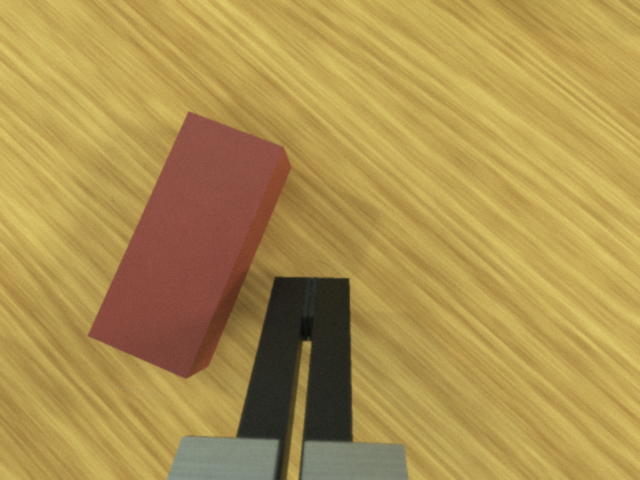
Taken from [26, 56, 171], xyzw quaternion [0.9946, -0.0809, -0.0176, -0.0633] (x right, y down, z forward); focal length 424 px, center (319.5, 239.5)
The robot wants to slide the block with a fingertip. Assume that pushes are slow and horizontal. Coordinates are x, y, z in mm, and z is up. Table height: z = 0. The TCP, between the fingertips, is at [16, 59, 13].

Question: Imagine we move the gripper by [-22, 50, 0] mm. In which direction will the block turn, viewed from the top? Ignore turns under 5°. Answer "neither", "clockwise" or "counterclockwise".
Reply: counterclockwise
